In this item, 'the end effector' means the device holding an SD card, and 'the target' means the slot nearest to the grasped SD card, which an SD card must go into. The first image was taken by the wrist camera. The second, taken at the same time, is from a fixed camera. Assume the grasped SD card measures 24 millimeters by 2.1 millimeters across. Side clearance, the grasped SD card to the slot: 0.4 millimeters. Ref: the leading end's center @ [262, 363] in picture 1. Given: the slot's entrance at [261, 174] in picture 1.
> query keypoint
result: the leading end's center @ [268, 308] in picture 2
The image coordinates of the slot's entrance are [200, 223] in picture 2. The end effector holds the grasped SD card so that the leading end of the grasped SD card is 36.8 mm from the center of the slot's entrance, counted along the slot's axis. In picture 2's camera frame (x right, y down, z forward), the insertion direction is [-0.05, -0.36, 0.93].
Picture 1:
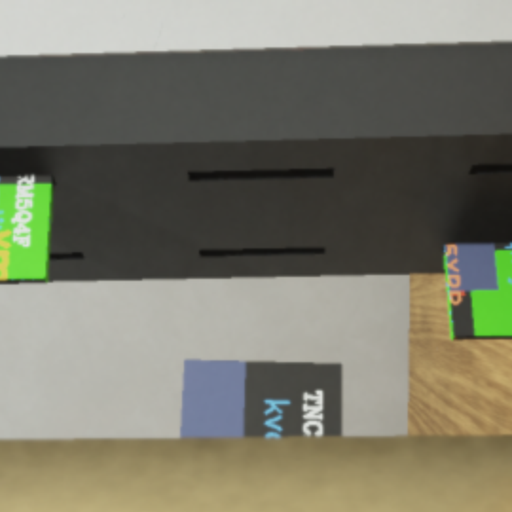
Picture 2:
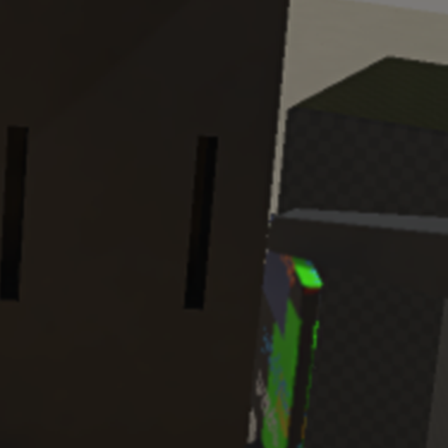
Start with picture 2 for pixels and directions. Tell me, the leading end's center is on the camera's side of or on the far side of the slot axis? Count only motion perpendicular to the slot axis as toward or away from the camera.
far side
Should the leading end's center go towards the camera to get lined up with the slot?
yes
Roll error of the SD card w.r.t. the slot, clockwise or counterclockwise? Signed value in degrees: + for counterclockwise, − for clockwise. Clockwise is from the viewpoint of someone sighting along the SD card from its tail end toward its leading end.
-1
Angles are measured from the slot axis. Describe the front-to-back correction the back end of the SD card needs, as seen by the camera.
Leaning away from the camera
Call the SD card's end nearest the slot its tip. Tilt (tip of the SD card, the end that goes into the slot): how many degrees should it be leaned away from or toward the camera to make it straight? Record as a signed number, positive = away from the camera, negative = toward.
-2°
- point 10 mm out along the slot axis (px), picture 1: [261, 226]
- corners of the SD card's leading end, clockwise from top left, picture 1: [184, 358], [342, 362], [340, 368], [185, 364]
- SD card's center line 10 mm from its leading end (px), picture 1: [261, 425]
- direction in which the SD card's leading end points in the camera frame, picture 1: [0.03, -0.96, 0.28]
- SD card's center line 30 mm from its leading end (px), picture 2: [298, 384]
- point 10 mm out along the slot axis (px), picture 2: [207, 244]
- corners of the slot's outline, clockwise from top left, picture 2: [197, 135], [218, 136], [203, 309], [183, 308]
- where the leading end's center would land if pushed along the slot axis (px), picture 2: [236, 224]
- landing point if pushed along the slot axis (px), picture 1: [259, 157]
